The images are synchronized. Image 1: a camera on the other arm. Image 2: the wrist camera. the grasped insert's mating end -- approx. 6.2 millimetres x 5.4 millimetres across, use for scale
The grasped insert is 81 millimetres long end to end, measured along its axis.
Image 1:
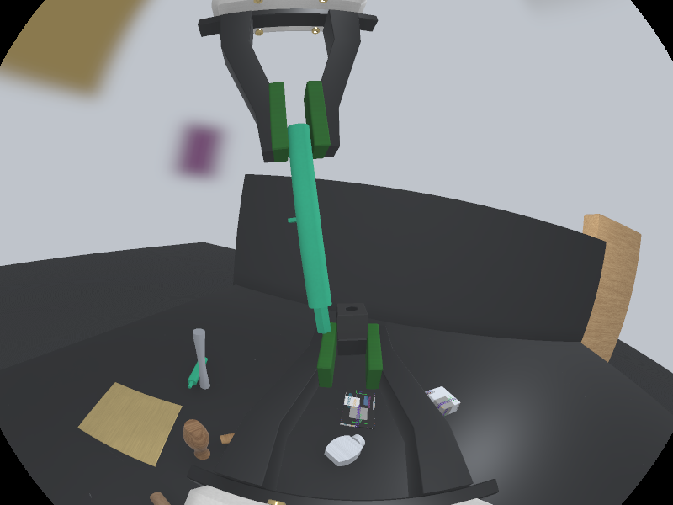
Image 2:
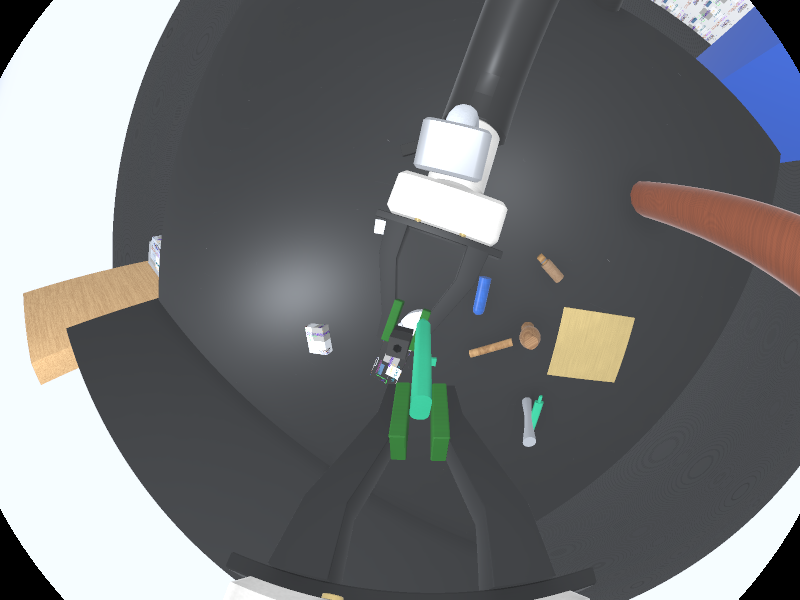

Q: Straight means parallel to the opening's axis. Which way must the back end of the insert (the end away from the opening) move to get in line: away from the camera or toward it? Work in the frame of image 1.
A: Toward it
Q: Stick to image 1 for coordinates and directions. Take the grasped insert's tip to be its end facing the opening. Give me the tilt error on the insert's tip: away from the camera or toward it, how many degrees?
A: Toward the camera, 5°
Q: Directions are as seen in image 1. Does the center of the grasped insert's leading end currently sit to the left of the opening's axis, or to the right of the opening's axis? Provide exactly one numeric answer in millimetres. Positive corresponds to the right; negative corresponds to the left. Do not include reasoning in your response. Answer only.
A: -12.2
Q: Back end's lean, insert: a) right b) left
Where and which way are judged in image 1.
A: b
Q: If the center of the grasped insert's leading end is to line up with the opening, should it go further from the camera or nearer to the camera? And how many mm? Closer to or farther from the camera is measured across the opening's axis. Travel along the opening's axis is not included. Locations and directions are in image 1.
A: further, 25.5 mm
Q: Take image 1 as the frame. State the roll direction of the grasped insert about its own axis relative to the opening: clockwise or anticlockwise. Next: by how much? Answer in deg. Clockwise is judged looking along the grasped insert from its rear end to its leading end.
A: Hard to tell from this view: probably between 4° clockwise and 27° anticlockwise. I'd look again from closer, or from another side.
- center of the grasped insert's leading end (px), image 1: (324, 331)
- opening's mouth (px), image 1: (351, 308)
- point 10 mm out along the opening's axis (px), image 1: (351, 289)
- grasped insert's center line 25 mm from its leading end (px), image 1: (315, 270)
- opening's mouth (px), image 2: (397, 348)
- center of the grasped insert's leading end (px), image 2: (423, 321)
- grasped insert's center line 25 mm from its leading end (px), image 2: (422, 341)
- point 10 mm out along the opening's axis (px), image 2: (394, 355)
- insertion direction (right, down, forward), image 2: [0.17, -0.26, 0.95]
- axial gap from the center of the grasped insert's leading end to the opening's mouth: 0.5 mm
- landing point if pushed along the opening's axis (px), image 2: (423, 321)
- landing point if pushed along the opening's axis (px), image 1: (324, 332)
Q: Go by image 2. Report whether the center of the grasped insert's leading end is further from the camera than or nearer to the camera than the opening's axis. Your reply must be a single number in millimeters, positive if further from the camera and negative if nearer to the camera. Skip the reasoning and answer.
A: -26.4
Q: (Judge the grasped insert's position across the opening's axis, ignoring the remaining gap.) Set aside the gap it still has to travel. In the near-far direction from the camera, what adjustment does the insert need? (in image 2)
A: Move it farther from the camera.
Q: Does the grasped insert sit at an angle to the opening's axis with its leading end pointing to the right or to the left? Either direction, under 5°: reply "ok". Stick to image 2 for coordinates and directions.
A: left
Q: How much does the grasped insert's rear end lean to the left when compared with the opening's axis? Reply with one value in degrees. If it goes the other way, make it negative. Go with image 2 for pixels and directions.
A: -7
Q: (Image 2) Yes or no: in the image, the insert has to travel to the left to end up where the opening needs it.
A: Yes
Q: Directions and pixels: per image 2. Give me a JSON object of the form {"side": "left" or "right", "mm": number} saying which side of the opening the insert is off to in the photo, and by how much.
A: {"side": "right", "mm": 10.2}
